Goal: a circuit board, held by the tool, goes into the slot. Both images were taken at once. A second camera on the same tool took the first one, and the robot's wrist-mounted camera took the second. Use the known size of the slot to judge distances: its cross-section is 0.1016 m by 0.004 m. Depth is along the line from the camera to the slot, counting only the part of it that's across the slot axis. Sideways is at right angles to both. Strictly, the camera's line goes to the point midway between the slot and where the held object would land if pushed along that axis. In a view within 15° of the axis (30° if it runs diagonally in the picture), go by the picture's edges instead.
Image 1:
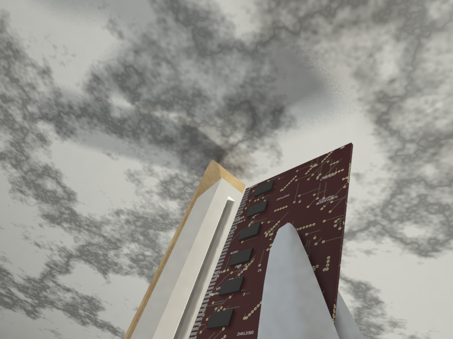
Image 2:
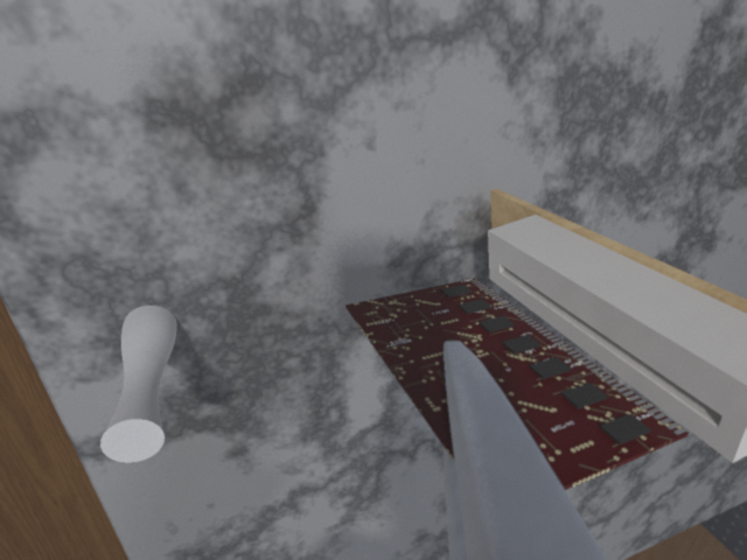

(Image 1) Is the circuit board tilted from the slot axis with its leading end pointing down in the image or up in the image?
up
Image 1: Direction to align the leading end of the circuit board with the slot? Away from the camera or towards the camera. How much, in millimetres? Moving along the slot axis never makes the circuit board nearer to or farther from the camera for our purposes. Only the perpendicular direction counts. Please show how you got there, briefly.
Image 1: leading end at (217, 265), slot at (203, 273)
Image 2: leading end at (554, 336), slot at (580, 324)
Let g be the gap along the axis, d the offset away from image 1's camera, and s the offset downward in image 1
s ≈ 0.4 mm
In image 1 it looks 7.1 mm out along the axis: 0.63 g + 0.78 d = 7.1
In image 2 it looks 0.5 mm across the axis (down is positive): -0.98 d - 0.18 s = 0.5
Solving: g = 12.0 mm, d = -0.6 mm
So: away, 0.6 mm
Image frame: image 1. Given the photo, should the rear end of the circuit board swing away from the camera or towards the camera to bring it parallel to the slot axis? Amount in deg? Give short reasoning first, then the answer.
If it were straight, the circuit board would be seen about 41° from end-on
It's seen about 45° from end-on
Its rear end leans 45 - 41 = 4° away from the camera, so its leading end points towards the camera
So: towards, 4°
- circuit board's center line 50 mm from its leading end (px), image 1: (312, 238)
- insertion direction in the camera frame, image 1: [-0.59, 0.50, 0.63]
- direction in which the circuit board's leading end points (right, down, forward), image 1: [-0.70, 0.36, 0.62]
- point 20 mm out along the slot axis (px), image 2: (534, 343)
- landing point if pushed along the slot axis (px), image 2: (582, 325)
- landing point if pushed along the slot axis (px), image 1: (202, 274)
